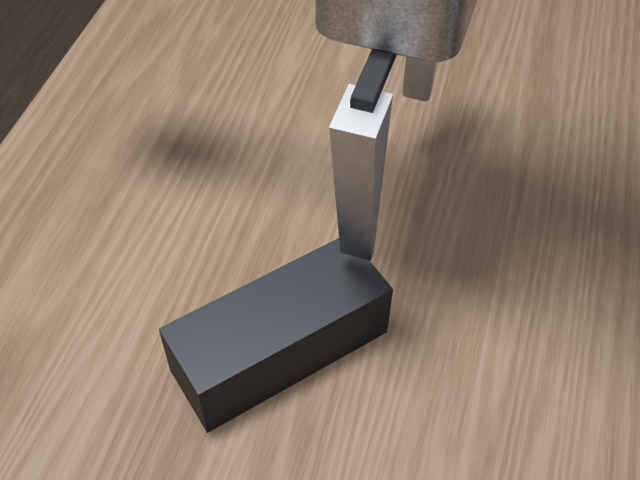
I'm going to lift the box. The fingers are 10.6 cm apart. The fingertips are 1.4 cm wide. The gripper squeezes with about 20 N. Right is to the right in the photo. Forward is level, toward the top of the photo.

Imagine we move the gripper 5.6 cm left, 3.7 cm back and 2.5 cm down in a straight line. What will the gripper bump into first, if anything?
The box
